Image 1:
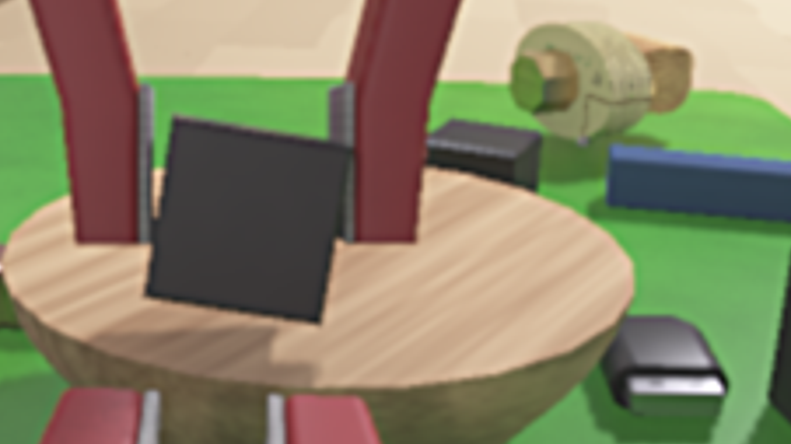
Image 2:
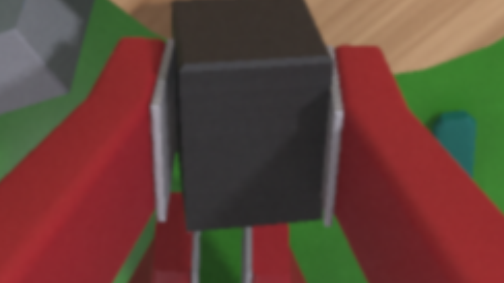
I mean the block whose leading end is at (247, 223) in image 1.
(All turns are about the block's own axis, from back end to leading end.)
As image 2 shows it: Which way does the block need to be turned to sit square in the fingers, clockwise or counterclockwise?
Clockwise

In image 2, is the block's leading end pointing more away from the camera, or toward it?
Away

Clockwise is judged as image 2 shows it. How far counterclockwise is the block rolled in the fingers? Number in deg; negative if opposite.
10

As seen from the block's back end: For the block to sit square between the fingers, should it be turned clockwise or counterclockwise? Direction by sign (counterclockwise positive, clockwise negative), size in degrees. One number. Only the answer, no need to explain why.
-10
